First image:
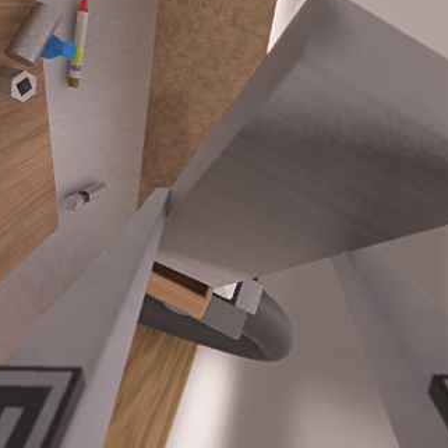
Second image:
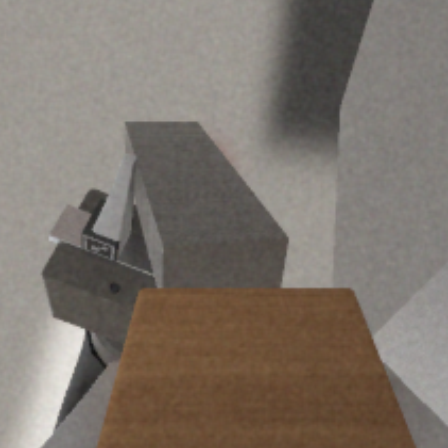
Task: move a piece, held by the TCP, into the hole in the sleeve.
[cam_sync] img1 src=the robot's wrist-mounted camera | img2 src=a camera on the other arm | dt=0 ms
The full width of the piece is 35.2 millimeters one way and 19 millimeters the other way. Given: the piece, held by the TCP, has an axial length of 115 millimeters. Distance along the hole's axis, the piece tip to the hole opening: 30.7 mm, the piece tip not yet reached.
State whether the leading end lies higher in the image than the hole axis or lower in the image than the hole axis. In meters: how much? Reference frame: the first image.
lower, 0.005 m
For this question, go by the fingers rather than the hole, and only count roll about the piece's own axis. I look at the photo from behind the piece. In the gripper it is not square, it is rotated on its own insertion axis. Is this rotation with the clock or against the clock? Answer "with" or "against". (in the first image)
with
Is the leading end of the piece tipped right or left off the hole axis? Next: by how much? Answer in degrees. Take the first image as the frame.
left, 15 degrees
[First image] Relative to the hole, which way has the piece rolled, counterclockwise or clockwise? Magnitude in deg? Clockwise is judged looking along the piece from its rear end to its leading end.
counterclockwise, 5 degrees
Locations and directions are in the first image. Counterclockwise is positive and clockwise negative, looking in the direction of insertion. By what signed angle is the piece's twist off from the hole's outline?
+5°
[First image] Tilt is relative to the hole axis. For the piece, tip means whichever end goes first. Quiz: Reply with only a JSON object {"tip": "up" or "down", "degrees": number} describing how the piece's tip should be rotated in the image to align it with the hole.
{"tip": "down", "degrees": 6}
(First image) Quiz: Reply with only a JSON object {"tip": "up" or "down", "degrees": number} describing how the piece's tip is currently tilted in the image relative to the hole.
{"tip": "up", "degrees": 6}
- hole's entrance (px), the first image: (178, 255)
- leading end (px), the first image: (185, 246)
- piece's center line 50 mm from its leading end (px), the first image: (232, 212)
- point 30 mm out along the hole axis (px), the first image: (180, 234)
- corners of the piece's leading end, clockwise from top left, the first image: (156, 207), (228, 241), (215, 288), (135, 252)
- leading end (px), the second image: (225, 271)
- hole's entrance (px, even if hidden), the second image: (245, 339)
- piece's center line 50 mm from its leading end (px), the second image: (188, 196)
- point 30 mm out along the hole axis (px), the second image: (241, 261)
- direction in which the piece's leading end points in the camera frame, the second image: [0.27, 0.46, -0.84]
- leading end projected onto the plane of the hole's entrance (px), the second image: (225, 352)
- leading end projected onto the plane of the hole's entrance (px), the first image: (182, 266)
